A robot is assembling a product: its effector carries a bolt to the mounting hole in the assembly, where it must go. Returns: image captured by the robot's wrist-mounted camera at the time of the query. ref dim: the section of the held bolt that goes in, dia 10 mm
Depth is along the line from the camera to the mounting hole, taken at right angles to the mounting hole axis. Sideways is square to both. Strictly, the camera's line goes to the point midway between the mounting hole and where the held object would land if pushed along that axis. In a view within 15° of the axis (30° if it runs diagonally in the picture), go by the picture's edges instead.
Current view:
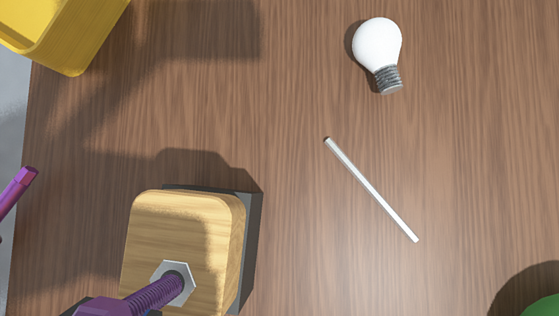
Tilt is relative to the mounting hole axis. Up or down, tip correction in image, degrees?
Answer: Up 2°
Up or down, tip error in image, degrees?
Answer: Down 2°
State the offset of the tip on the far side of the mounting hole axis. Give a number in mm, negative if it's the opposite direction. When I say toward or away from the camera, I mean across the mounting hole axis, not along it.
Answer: 0.6
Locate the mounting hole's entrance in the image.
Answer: (171, 283)
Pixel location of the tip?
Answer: (171, 286)
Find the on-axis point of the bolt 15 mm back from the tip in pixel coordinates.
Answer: (150, 299)
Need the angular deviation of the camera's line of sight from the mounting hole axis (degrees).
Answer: 30
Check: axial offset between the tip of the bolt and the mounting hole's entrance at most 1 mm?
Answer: yes
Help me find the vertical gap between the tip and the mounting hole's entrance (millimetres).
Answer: 0.3
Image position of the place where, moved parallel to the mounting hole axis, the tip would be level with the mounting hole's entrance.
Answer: (171, 285)
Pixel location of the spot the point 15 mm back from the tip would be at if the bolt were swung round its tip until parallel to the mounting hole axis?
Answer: (151, 299)
